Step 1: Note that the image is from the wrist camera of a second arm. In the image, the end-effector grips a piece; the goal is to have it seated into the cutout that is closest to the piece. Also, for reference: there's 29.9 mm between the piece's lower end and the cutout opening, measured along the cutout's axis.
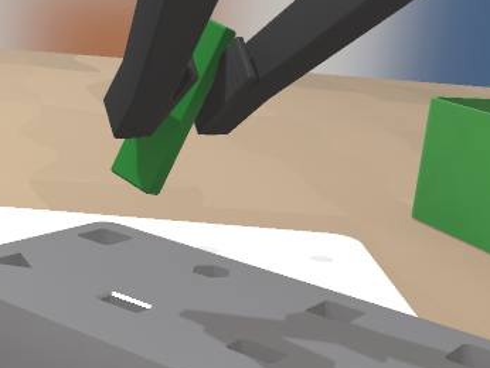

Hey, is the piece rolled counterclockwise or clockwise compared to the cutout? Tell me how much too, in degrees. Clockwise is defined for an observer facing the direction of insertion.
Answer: 1° counterclockwise

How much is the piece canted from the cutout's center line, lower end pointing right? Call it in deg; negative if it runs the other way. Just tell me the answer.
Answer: -20

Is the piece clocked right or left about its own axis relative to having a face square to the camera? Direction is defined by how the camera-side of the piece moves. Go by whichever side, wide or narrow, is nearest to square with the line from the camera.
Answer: left

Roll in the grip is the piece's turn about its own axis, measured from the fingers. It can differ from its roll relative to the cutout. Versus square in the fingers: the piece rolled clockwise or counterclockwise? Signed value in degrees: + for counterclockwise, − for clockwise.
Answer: 22

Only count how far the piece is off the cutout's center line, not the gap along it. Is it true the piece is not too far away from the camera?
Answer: Yes

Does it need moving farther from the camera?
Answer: Yes.

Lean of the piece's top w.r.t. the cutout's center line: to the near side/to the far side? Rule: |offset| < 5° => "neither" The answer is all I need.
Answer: neither

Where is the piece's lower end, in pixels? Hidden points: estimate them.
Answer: [133, 183]

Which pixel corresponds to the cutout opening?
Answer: [123, 301]

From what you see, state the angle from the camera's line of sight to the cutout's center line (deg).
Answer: 69

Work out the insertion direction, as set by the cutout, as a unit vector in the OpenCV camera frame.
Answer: [-0.11, 0.96, 0.26]

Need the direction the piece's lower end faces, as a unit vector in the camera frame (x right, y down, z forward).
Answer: [-0.44, 0.88, 0.18]

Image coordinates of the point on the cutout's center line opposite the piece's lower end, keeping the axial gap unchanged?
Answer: [134, 180]

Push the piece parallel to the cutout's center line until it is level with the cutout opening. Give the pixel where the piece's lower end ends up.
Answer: [123, 306]
